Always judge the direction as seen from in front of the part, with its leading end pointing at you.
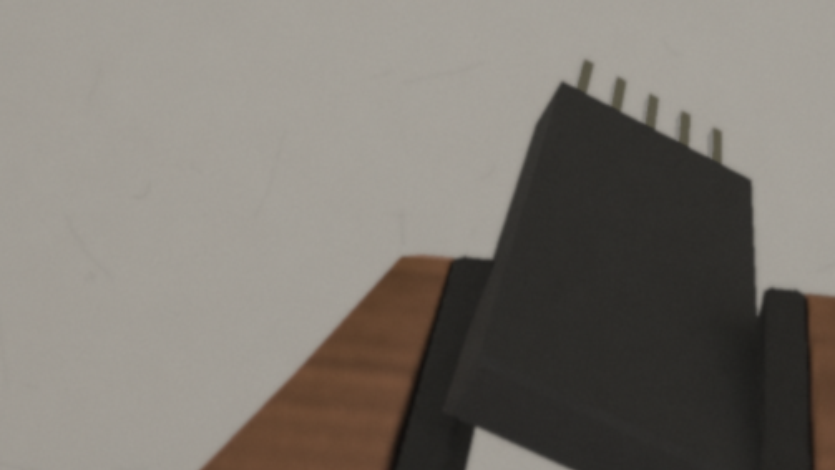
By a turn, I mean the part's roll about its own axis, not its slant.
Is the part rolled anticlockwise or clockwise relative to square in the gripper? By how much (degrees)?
24 deg anticlockwise
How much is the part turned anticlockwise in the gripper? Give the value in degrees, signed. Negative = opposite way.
24
